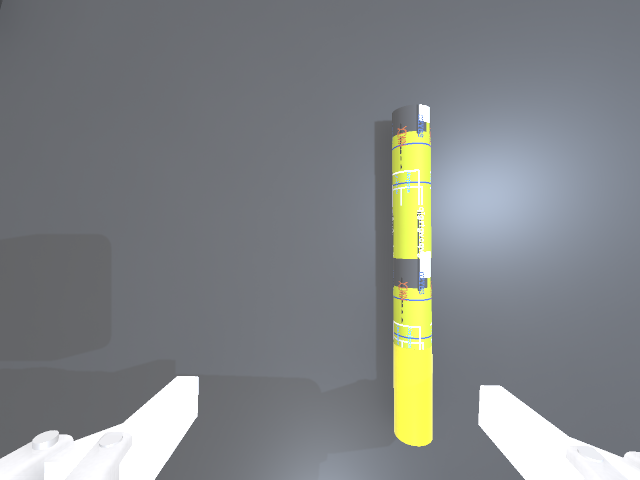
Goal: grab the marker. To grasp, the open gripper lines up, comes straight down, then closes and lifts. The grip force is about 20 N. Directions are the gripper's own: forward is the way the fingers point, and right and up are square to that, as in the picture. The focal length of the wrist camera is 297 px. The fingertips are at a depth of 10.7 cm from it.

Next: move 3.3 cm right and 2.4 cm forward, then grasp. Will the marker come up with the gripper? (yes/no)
yes
